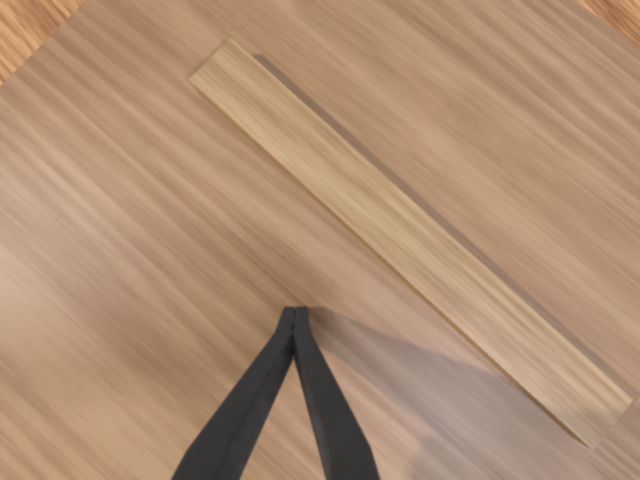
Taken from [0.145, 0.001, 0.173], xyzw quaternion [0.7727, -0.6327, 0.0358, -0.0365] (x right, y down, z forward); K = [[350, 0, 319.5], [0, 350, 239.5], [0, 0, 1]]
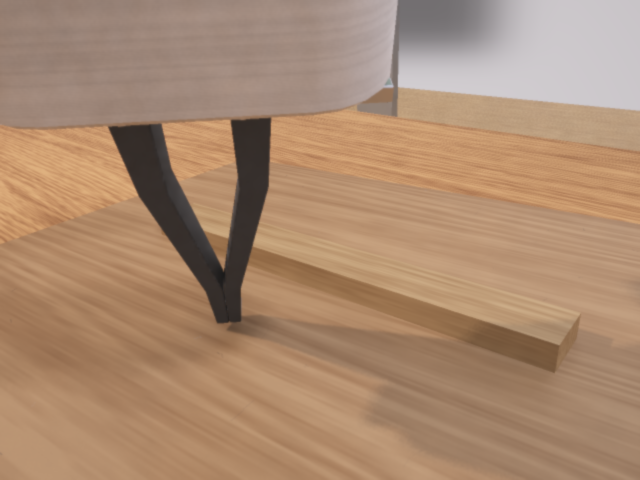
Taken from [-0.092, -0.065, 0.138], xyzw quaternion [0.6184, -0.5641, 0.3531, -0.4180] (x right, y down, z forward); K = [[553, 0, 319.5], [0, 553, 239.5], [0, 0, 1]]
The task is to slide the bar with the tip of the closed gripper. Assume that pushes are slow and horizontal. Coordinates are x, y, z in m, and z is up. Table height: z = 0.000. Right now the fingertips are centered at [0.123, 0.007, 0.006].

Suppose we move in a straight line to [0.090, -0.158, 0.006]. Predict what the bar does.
It slides along with almost no turn.

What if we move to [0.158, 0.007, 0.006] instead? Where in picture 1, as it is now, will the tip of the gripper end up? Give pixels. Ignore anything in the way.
[310, 247]

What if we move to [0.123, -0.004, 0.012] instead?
[319, 325]
